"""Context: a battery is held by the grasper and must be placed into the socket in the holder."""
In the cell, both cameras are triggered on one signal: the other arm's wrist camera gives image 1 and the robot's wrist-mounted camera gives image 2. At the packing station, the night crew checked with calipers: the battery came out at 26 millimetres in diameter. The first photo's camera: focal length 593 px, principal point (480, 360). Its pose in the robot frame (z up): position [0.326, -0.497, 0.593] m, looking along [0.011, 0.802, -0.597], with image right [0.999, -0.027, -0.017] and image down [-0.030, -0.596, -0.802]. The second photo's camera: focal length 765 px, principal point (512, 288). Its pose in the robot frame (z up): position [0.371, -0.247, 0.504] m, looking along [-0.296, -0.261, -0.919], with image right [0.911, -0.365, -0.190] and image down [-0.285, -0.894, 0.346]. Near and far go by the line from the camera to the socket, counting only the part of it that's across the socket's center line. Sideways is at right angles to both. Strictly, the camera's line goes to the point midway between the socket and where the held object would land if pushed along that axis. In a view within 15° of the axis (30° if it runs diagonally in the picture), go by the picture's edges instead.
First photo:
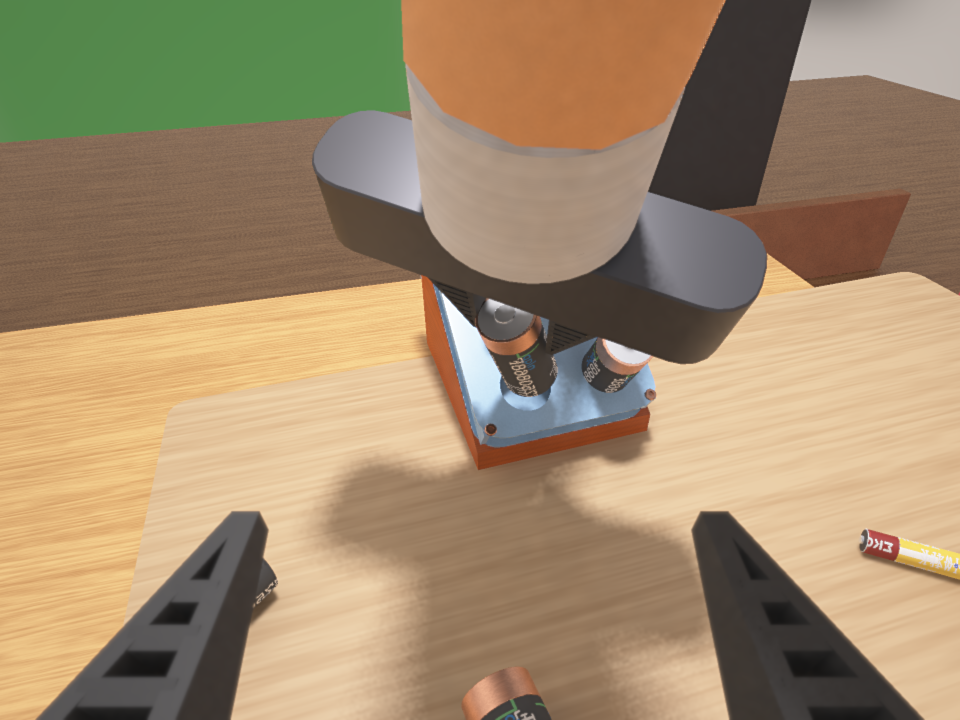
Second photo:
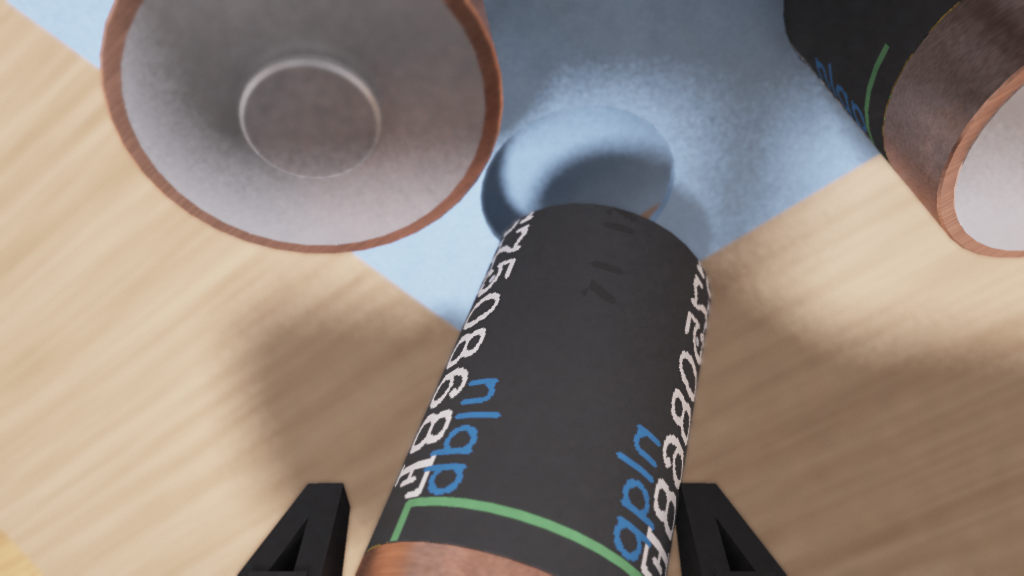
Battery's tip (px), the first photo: (530, 372)
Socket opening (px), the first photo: (525, 385)
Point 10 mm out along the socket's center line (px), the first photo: (529, 378)
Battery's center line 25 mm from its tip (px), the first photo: (519, 346)
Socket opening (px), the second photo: (578, 191)
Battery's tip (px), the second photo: (599, 285)
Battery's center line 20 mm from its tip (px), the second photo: (558, 424)
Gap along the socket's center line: 17.3 mm
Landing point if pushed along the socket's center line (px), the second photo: (571, 196)
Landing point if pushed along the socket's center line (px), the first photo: (523, 386)
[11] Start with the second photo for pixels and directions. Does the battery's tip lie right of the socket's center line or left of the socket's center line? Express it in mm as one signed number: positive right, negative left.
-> -1.0
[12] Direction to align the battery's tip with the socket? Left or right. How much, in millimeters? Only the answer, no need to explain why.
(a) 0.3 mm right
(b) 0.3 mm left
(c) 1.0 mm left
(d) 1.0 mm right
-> d
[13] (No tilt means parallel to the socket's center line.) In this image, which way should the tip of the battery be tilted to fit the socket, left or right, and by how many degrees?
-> Left, 24.0 degrees
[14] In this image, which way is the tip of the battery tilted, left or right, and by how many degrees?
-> Right, 24.0 degrees
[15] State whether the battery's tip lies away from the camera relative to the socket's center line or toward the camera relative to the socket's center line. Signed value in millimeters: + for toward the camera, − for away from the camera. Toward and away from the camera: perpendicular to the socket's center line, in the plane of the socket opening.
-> -0.4
